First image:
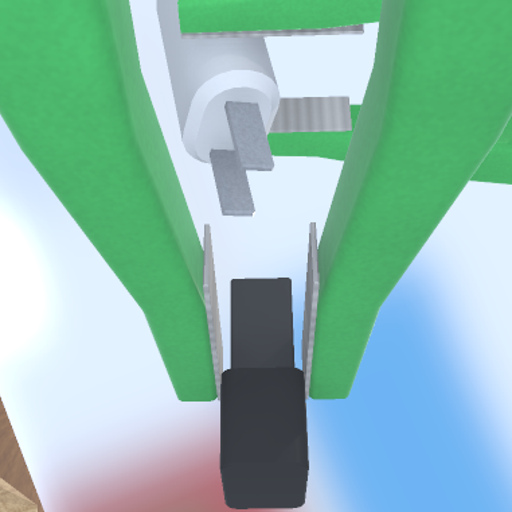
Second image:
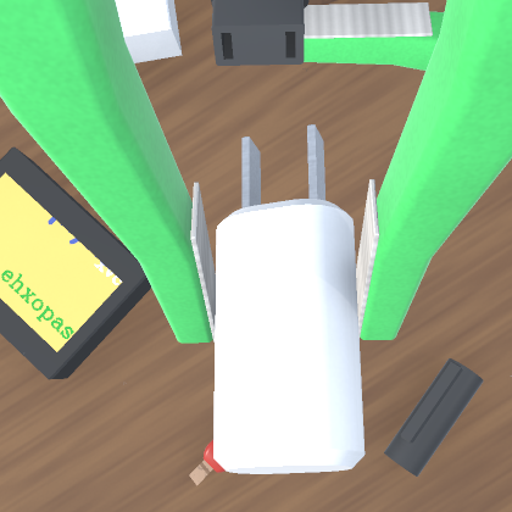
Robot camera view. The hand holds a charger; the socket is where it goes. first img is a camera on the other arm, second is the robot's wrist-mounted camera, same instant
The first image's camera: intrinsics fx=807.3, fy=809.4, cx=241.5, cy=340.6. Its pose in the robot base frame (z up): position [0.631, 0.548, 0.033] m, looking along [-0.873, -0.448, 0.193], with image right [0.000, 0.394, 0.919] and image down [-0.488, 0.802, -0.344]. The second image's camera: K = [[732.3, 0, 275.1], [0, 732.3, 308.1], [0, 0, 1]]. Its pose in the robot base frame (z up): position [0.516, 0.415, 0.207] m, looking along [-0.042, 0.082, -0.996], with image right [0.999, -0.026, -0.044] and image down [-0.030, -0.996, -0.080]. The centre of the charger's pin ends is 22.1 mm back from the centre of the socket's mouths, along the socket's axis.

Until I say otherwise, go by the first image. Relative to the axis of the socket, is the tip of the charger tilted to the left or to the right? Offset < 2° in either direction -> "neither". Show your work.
Tip at (248, 192)
30 mm back along its center line: (220, 79)
If it were straight, that would be at (246, 77)
The difference has a component of 26.0 px to the left
At about 4.89 px/mm, that's 26.0 / 4.89 = 5.3 mm
Its tail end leans asin(5.3 / 30) = 10° that way, so its tip points to the right
Final answer: right

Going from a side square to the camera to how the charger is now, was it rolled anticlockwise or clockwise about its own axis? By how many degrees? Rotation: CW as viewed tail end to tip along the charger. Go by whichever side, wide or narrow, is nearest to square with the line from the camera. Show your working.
Across its tip, its midline runs from (231, 192) to (263, 193)
Square to the camera, that would run from (231, 196) to (264, 188)
So it's rolled about 24° anticlockwise
Final answer: 24° anticlockwise

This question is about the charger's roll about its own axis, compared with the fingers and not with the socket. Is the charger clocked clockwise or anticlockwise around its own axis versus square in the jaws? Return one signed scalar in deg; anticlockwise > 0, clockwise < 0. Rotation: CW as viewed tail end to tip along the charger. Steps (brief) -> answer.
Across its tip, its midline runs from (231, 192) to (263, 193)
Square in the fingers, that would run from (231, 195) to (264, 190)
So it's rolled about 17° anticlockwise
Final answer: +17

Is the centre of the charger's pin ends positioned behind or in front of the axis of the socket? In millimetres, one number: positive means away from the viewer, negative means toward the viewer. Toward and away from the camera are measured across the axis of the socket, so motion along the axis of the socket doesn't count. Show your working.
The first image: tip at (248, 192), socket at (261, 306)
The second image: tip at (282, 137), socket at (258, 45)
Let g be the gap along the axis, d the offset away from the first image's camera, and s the offset to the right in the first image
s ≈ -2.1 mm
In the first image it looks 21.2 mm out along the axis: 0.85 g - 0.52 d = 21.2
In the second image it looks 4.6 mm across the axis (right is positive): -1.0 d - 0.05 s = 4.6
Solving: g = 22.2 mm, d = -4.5 mm
Final answer: -4.5

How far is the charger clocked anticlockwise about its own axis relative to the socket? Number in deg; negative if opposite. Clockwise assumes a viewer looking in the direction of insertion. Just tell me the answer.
+17

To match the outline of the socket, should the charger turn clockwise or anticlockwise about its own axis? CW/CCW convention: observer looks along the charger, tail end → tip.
clockwise

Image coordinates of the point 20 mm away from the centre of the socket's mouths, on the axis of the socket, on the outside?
(259, 216)

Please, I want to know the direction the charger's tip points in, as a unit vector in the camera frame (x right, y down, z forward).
[0.18, 0.86, -0.48]

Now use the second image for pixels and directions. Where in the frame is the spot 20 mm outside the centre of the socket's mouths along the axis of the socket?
(258, 122)

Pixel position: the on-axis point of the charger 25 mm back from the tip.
(285, 261)

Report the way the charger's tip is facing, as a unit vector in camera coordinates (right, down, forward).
[-0.01, -0.95, 0.30]

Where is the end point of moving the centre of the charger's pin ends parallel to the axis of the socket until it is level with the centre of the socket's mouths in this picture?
(281, 53)

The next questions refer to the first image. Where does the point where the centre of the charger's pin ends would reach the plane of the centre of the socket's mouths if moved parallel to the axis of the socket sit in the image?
(249, 293)

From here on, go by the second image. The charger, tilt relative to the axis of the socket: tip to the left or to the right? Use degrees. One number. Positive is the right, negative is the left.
0

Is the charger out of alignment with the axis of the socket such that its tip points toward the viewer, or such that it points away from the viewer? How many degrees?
10° toward
